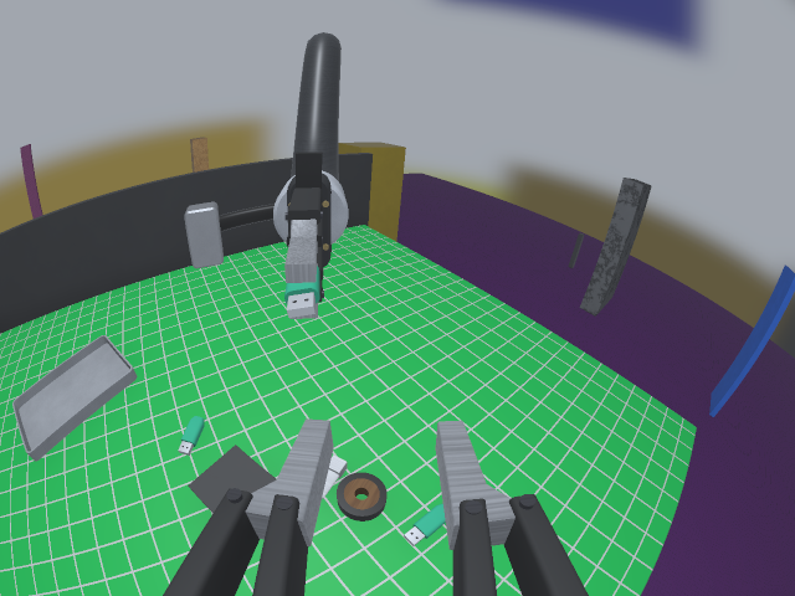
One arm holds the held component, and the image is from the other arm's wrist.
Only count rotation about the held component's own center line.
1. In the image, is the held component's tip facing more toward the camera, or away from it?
Toward
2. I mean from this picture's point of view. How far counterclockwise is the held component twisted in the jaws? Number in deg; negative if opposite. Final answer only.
8
